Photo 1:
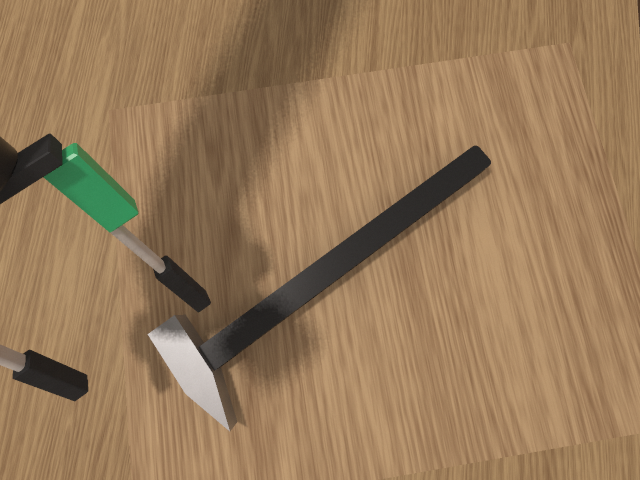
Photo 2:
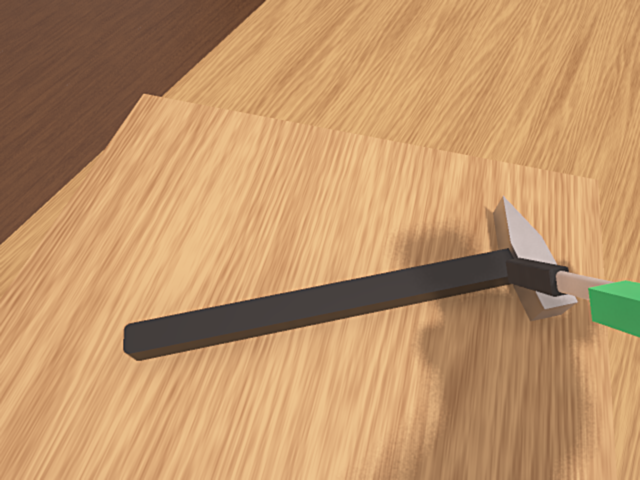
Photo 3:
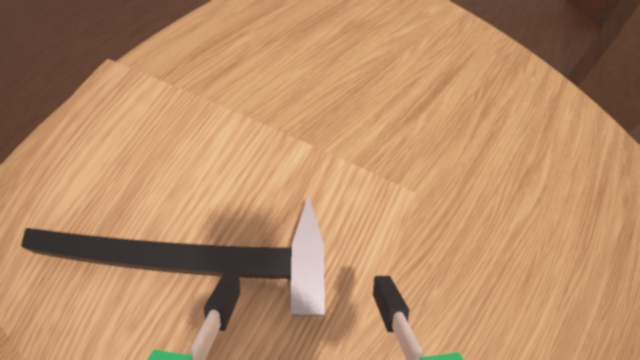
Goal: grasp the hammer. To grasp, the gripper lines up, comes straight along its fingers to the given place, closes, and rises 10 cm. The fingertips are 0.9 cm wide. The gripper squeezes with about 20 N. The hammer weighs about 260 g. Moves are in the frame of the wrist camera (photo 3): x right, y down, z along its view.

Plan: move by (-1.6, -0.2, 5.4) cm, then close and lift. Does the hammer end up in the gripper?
No

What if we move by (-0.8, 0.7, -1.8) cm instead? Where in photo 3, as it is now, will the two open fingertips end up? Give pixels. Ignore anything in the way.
(215, 308) and (361, 311)

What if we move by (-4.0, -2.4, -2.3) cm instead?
(146, 244) and (290, 251)

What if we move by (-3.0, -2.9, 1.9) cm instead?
(196, 223) and (315, 226)

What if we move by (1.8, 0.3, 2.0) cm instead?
(279, 279) and (398, 279)

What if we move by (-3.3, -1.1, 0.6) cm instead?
(185, 258) and (310, 263)

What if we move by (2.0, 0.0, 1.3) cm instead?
(281, 278) and (404, 277)

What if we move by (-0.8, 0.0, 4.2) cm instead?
(243, 264) and (350, 266)
